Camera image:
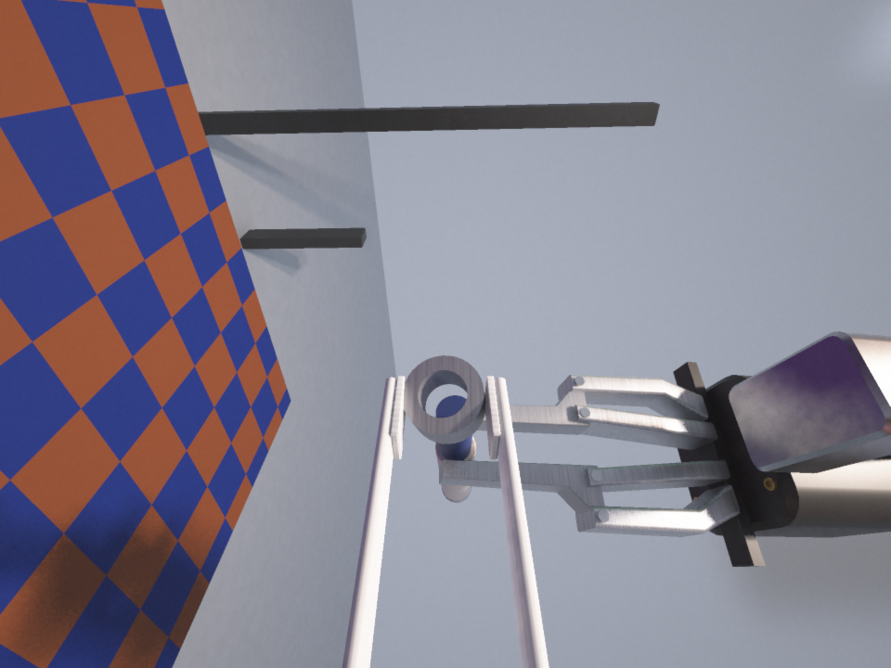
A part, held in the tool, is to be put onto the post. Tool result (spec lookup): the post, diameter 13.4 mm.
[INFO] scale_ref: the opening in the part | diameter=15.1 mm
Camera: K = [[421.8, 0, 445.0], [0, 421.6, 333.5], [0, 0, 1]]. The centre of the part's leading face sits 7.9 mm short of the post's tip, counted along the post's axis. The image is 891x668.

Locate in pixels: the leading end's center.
(448, 405)

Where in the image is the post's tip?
(454, 413)

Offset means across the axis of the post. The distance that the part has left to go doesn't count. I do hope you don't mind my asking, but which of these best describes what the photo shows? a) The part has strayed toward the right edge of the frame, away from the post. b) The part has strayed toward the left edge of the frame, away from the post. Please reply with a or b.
b

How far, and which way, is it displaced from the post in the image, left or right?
2.2 mm left

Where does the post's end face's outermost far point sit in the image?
(454, 395)

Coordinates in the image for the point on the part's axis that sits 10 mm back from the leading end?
(443, 396)

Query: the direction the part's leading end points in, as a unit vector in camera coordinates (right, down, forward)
[0.14, 0.44, 0.89]

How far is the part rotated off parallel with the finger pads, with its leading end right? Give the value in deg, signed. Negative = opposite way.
8

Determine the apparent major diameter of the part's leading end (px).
76 px

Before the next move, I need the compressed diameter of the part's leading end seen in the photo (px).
72 px

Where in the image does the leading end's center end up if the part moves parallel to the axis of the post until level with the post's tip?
(448, 414)

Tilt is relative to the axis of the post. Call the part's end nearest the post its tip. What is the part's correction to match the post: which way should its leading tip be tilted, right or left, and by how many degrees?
Left, 6 degrees

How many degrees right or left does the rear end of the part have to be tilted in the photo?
6° right.

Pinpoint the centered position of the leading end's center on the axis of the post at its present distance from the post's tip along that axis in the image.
(454, 404)

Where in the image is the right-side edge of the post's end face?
(474, 412)

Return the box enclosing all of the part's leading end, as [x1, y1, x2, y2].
[411, 370, 486, 444]

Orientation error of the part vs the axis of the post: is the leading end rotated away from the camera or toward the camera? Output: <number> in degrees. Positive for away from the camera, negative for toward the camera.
4
